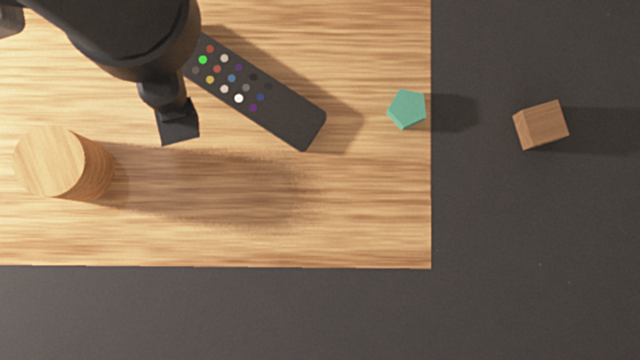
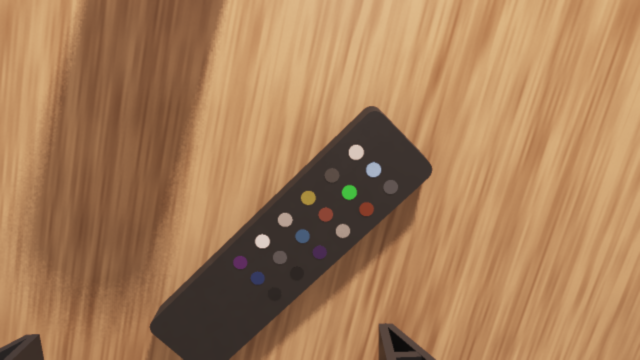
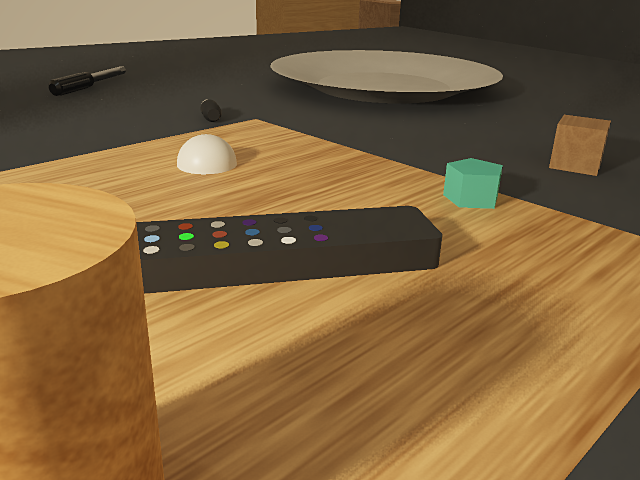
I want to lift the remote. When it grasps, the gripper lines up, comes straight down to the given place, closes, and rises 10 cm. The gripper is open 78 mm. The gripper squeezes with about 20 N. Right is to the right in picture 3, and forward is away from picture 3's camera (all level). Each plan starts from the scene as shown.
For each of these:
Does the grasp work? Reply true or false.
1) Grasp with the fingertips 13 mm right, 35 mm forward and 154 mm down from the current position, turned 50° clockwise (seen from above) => true
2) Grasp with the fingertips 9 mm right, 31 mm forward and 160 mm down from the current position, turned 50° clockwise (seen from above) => true
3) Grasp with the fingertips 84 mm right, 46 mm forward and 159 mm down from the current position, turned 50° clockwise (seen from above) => true
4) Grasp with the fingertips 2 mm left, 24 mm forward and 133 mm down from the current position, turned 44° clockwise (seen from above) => false
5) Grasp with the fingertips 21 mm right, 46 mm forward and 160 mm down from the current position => false
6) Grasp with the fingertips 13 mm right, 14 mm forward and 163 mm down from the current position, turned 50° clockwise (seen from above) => false
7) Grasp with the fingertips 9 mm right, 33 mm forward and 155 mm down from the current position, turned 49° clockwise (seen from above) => true
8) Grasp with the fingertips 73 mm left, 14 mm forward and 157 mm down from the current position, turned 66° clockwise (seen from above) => false
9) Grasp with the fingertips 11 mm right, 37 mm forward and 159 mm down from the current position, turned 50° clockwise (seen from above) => true
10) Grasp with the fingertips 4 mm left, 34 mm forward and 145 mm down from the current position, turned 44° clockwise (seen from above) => false
